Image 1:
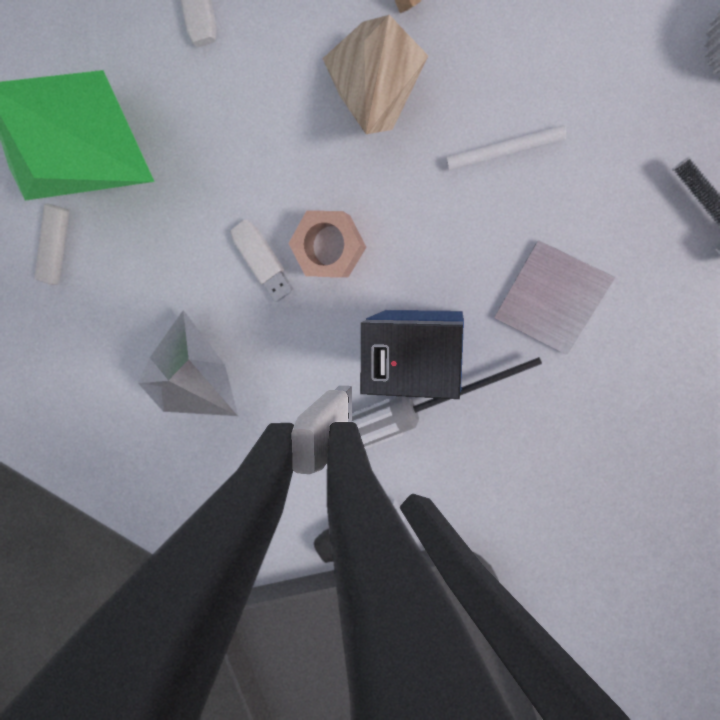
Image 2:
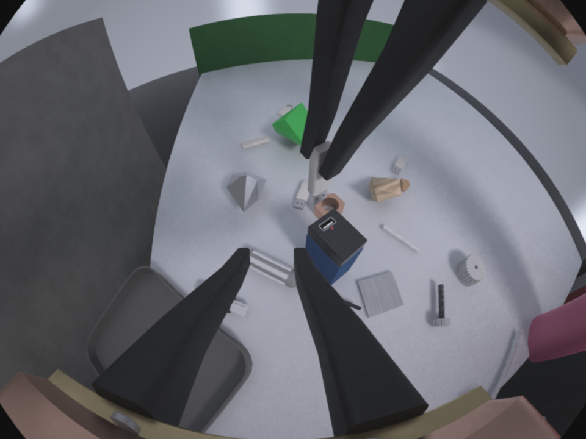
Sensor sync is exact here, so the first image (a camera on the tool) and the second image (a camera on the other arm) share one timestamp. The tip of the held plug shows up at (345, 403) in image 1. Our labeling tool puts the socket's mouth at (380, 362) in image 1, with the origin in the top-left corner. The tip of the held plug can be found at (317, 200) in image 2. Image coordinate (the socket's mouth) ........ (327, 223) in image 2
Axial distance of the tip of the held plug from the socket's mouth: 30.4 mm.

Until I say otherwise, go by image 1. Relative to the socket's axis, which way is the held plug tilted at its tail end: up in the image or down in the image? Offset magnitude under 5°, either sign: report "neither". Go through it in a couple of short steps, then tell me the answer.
Leading end at (345, 403)
30 mm back along its center line: (320, 431)
If it were straight, that would be at (319, 431)
The difference has a component of 0.3 px down in the image
At about 3.55 px/mm, that's 0.3 / 3.55 = 0.1 mm
Its tail end leans asin(0.1 / 30) = 0° that way
Answer: neither

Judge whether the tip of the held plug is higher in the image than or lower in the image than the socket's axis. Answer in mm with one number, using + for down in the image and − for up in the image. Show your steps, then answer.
Leading end at (345, 403), socket at (380, 362)
Gap along the axis ≈ 30.4 mm
Pushed straight in, it lands at (363, 383)
Its miss has a component of 21.1 px down in the image
Scale that way ≈ 2.51 px/mm
Offset = 21.1 / 2.51 = 8.4 mm
Answer: 8.4

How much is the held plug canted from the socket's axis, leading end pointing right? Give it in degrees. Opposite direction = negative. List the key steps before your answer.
Leading end at (345, 403)
30 mm back along its center line: (320, 431)
If it were straight, that would be at (319, 431)
The difference has a component of 0.5 px right
At about 3.57 px/mm, that's 0.5 / 3.57 = 0.1 mm
Its tail end leans asin(0.1 / 30) = 0° that way
Answer: 0
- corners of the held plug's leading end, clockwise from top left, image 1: (338, 385), (352, 385), (352, 420), (338, 420)
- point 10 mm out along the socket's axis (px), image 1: (375, 367)
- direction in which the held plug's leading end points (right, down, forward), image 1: [0.20, -0.17, 0.97]
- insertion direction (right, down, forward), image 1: [0.20, -0.17, 0.97]
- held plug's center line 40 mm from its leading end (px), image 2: (323, 154)
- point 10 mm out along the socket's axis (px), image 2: (329, 216)
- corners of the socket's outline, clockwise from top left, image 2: (319, 226), (330, 217), (335, 221), (323, 230)
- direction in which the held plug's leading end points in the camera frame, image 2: [0.01, 0.54, 0.84]
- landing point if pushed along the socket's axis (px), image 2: (313, 223)

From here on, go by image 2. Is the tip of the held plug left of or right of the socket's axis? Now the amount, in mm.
left, 10.5 mm

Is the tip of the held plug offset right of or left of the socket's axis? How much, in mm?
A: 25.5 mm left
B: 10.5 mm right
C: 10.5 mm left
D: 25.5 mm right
C
